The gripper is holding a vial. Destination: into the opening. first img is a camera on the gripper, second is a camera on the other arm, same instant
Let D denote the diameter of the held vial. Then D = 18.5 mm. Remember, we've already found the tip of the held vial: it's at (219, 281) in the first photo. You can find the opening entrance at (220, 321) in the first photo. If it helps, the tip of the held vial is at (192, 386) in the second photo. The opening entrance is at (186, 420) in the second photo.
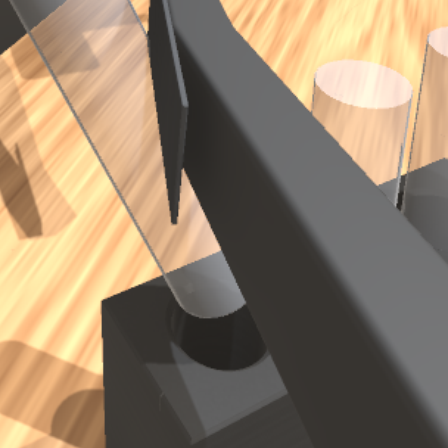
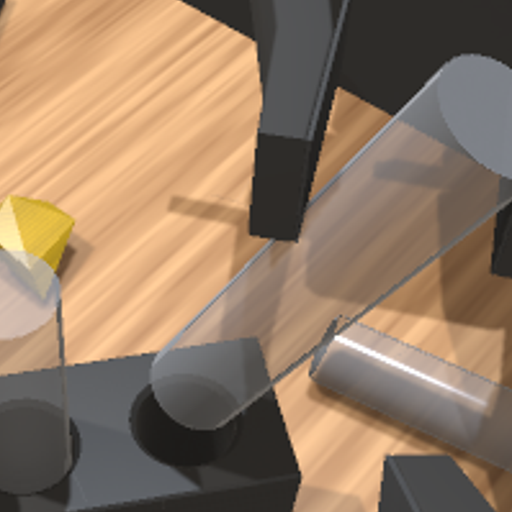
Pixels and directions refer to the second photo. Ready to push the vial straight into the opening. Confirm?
No. Swing the vial's tail end 23.6° left and 6.3° to the far side, pivoting on its tip. Shift the vial 0.7 mm left. Then slide it straight in.
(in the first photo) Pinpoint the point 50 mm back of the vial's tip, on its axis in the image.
(112, 78)
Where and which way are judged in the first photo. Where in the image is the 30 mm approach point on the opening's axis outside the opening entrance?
(225, 202)
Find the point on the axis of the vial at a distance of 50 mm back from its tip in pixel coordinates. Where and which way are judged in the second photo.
(340, 256)
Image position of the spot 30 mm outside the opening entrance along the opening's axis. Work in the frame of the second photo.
(195, 327)
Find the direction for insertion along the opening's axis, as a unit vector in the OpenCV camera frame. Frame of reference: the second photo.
[0.00, 0.52, 0.85]
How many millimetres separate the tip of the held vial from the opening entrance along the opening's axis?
11.2 mm
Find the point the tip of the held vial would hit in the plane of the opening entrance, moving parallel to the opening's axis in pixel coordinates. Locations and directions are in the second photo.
(189, 418)
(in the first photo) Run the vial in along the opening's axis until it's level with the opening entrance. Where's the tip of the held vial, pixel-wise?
(217, 323)
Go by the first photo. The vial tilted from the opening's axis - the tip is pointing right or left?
right
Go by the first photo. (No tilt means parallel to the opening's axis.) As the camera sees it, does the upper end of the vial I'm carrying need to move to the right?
Yes
